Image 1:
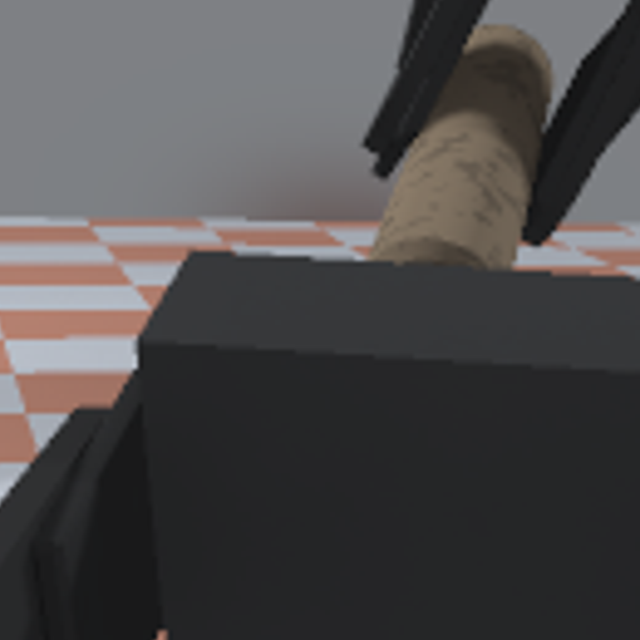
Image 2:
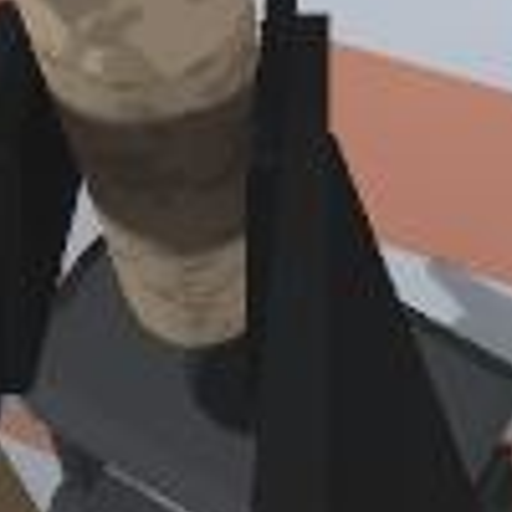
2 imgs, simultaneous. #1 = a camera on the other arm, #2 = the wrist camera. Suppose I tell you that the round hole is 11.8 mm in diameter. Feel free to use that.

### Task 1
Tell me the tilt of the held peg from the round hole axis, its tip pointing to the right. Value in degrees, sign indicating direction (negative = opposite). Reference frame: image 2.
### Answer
0

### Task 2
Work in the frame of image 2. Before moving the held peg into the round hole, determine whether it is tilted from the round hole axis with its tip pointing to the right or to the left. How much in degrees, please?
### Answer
0 degrees

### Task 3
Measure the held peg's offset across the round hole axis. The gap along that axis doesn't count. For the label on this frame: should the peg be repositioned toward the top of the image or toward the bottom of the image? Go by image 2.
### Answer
Bottom

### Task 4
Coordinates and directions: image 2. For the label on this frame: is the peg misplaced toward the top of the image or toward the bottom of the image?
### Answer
Top

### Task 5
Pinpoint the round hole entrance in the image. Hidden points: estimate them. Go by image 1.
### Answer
(463, 429)

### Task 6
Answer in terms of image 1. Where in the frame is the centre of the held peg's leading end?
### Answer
(426, 314)

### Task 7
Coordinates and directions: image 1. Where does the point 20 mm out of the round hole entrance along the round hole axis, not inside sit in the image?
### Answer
(491, 311)

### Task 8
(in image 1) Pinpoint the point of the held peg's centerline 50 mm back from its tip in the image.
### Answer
(488, 110)

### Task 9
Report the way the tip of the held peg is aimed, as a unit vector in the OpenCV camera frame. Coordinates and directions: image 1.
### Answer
[-0.05, 0.55, -0.83]

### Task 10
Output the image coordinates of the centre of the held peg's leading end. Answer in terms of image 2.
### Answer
(198, 276)

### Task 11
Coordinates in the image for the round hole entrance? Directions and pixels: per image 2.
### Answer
(256, 364)

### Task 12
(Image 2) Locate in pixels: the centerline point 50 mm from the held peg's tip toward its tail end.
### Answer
(149, 44)

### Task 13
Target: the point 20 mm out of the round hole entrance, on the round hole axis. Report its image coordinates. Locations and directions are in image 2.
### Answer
(250, 311)

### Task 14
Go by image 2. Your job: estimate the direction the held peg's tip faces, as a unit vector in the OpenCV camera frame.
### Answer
[0.00, 0.28, 0.96]

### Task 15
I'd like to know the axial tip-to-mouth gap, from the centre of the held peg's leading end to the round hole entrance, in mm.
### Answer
20 mm

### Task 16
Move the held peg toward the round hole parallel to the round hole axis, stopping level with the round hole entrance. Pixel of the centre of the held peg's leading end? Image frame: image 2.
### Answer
(210, 331)

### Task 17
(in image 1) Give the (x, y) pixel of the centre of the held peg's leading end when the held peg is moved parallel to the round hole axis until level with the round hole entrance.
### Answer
(391, 430)
